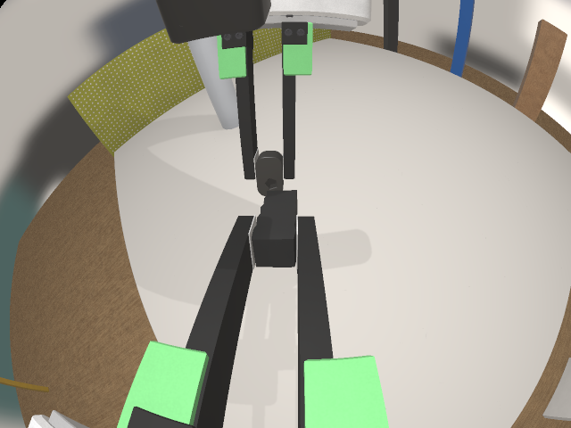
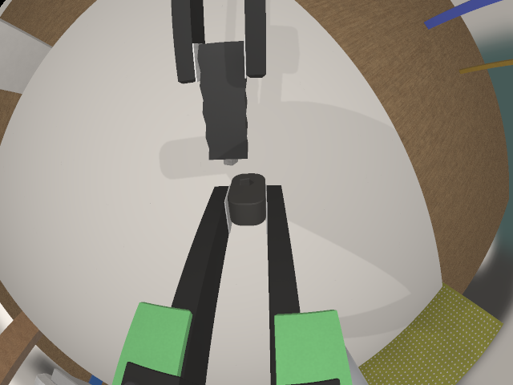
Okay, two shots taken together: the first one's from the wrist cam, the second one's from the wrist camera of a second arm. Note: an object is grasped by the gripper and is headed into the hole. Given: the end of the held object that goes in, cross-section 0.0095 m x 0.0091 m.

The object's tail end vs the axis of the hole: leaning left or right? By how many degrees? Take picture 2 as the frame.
right, 0.7°
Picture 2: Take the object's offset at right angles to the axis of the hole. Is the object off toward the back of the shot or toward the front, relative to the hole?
Toward the back
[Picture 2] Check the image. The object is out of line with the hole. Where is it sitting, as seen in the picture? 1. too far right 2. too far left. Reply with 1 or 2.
2
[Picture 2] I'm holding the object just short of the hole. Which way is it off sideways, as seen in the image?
Left.
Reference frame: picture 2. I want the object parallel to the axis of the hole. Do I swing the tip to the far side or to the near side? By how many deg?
near side, 8.3°
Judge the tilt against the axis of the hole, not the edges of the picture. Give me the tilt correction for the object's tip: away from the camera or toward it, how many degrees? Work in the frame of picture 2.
Toward the camera, 8.3°
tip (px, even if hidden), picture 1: [283, 198]
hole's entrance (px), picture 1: [271, 184]
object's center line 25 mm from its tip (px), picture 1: [280, 211]
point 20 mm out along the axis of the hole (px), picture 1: [269, 196]
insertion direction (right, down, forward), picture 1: [0.00, -0.59, 0.81]
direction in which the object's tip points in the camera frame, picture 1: [0.03, -0.47, 0.88]
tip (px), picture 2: [230, 162]
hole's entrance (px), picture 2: [246, 182]
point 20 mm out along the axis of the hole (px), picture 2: [244, 153]
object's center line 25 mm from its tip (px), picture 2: [227, 127]
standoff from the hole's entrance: 11 mm
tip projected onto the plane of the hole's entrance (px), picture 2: [232, 177]
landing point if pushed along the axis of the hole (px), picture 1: [283, 191]
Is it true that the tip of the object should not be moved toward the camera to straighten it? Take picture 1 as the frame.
No
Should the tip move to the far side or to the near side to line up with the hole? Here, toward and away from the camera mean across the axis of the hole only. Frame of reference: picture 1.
near side
